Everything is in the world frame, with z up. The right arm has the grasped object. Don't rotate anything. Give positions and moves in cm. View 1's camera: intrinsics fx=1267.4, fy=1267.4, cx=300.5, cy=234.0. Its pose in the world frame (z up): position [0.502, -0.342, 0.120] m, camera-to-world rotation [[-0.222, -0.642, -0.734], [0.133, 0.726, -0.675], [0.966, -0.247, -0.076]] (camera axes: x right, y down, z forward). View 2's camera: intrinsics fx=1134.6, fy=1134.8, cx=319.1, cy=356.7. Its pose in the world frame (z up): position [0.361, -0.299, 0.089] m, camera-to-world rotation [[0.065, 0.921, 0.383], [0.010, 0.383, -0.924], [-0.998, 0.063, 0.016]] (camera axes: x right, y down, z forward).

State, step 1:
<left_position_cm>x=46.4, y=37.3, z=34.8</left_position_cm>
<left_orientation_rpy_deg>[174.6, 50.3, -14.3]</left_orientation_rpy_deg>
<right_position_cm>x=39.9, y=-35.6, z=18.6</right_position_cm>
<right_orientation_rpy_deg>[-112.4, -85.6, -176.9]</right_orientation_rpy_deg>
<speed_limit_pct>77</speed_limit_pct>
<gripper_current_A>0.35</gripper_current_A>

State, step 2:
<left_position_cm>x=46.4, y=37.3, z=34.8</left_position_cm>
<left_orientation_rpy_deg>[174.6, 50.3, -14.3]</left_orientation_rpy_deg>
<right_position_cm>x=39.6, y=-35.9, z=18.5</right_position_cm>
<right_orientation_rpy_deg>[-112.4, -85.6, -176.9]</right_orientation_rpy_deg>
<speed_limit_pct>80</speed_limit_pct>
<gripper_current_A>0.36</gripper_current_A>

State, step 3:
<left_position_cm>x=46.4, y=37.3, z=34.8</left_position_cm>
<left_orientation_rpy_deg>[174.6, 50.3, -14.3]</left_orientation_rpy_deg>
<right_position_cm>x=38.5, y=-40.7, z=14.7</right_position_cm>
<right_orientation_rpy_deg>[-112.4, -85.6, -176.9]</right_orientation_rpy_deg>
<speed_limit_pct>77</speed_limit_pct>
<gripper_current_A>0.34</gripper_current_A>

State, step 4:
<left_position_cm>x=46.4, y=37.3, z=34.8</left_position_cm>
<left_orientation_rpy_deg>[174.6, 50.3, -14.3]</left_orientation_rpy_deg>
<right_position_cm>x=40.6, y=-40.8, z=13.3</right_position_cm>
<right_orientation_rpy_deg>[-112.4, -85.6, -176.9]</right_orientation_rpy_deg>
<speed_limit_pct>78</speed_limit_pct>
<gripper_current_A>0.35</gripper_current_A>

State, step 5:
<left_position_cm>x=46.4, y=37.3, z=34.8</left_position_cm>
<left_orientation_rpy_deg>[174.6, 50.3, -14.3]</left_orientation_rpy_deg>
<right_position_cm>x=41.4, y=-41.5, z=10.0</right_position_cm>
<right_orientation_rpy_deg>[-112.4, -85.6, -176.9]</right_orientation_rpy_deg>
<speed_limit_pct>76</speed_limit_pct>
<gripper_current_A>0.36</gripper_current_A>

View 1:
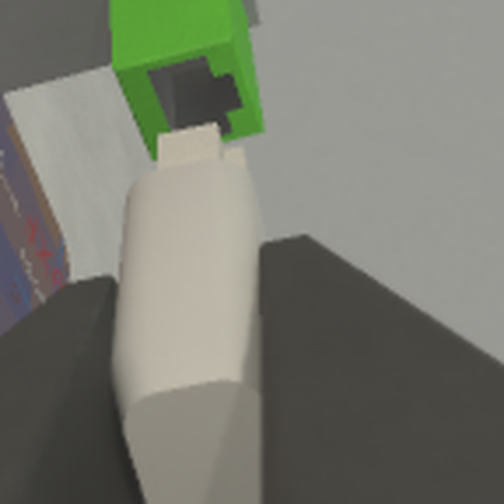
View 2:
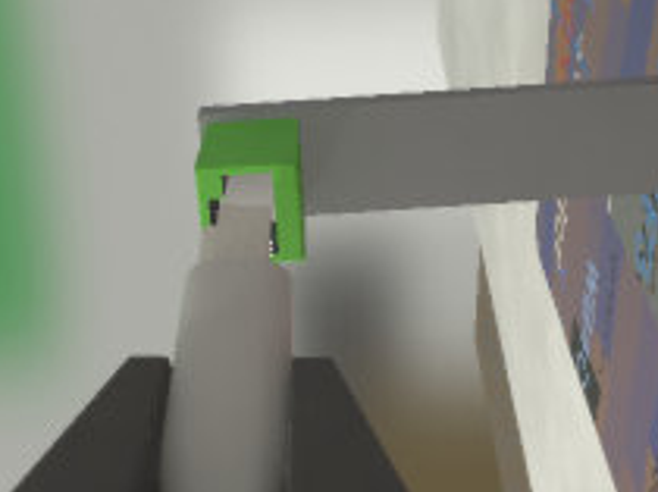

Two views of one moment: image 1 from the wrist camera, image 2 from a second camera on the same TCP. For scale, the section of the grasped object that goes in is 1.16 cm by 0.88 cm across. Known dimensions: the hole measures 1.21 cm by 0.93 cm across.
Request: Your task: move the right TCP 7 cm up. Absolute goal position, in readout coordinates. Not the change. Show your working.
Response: Now at x=41.4, y=-41.5, z=10.0
Move by x=0.0, y=0.0, z=7.0
x: 41.4 + 0.0 = 41.4
y: -41.5 + 0.0 = -41.5
z: 10.0 + 7.0 = 17.0
Final answer: x=41.4, y=-41.5, z=17.0
